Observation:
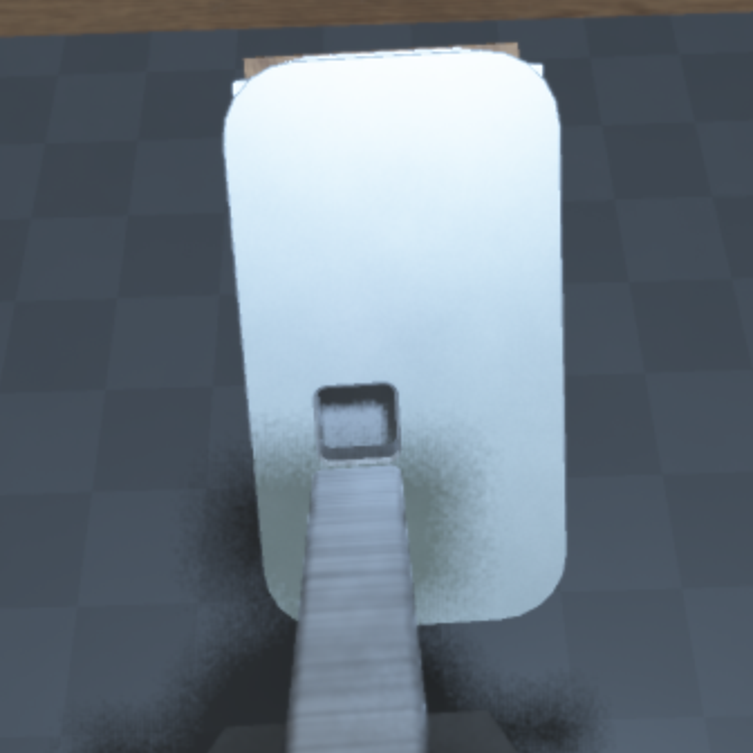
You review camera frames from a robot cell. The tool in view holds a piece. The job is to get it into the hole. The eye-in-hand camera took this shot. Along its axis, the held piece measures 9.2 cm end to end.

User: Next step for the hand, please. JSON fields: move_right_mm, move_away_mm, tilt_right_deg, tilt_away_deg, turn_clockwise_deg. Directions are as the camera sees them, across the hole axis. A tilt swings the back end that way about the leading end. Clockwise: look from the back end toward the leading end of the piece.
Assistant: {"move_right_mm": -0.3, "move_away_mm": -0.2, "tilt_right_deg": 0, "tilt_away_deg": 0, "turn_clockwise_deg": 0}
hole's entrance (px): (357, 424)
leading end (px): (359, 508)
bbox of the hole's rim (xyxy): [315, 385, 398, 463]
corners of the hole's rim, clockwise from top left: (315, 390), (394, 385), (398, 458), (321, 463)
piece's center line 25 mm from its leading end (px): (359, 585)
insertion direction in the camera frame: [-0.03, -0.24, 0.97]
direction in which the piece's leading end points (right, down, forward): [-0.03, -0.24, 0.97]
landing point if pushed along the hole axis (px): (358, 425)
